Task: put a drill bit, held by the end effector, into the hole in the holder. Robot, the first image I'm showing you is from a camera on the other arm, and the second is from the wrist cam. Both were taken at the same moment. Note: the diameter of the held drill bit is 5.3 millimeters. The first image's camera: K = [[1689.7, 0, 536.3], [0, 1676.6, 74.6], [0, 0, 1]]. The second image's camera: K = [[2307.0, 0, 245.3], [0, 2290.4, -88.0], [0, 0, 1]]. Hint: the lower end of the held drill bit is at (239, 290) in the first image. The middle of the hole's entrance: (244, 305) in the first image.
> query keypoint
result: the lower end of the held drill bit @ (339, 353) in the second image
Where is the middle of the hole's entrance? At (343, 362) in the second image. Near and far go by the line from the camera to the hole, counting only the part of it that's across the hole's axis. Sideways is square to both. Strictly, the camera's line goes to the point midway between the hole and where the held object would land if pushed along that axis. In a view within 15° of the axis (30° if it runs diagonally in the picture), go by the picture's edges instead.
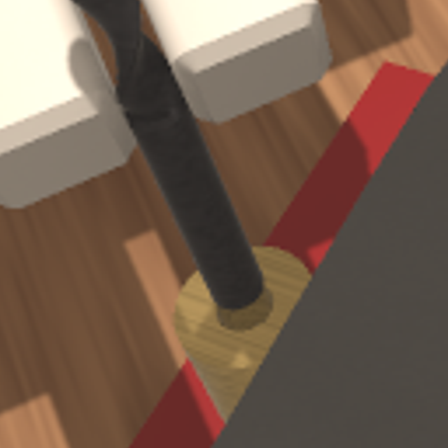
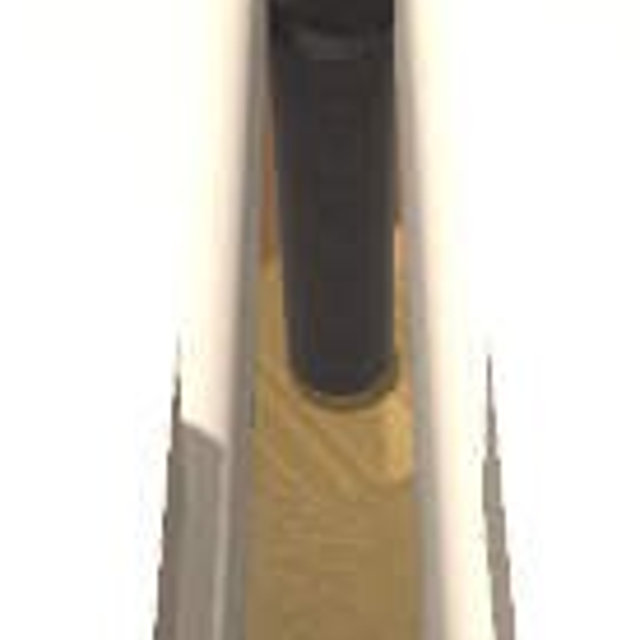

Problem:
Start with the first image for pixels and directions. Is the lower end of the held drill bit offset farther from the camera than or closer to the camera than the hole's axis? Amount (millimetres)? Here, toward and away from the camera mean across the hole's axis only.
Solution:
farther, 1 mm
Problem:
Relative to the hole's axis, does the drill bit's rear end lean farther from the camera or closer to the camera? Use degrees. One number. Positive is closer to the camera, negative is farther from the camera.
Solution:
-0.8
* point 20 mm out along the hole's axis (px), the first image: (186, 185)
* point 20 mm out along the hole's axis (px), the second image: (341, 129)
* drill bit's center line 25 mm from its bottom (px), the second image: (330, 50)
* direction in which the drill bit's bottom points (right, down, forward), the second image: [0.05, 0.65, 0.76]
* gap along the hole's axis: 2 mm
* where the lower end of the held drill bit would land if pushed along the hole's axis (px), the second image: (339, 372)
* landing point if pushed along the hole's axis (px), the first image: (244, 300)
